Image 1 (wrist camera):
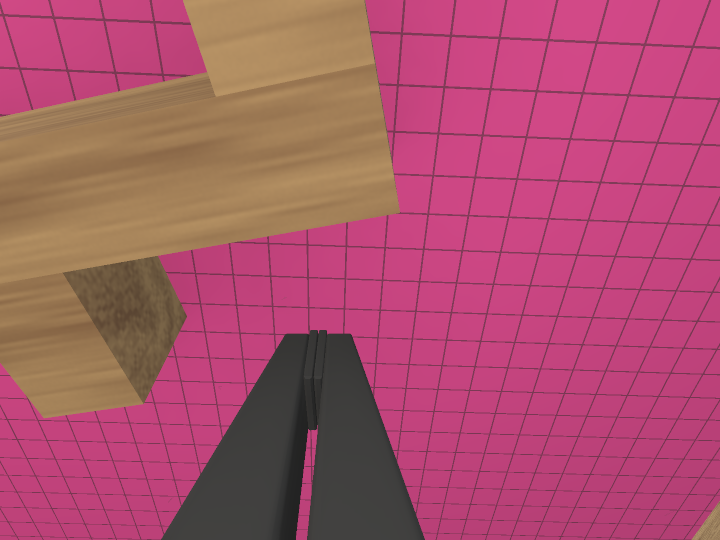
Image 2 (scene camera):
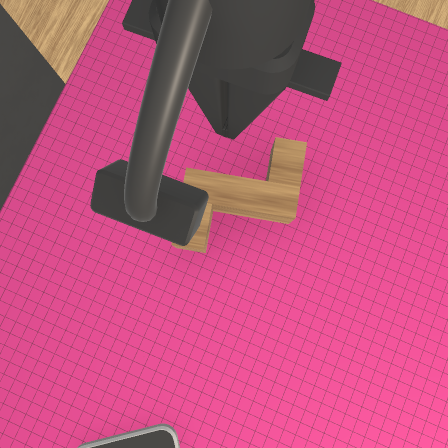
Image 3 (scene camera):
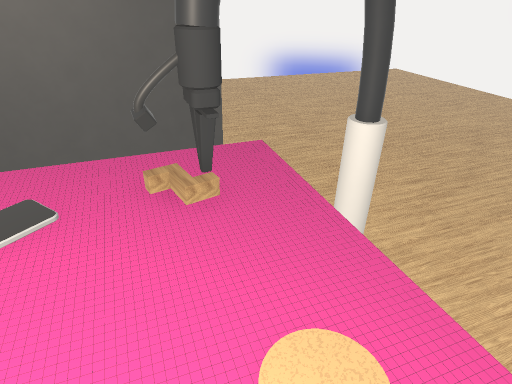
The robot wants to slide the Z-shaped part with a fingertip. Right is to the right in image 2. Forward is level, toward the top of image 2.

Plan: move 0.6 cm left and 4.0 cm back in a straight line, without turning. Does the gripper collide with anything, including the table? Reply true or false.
true
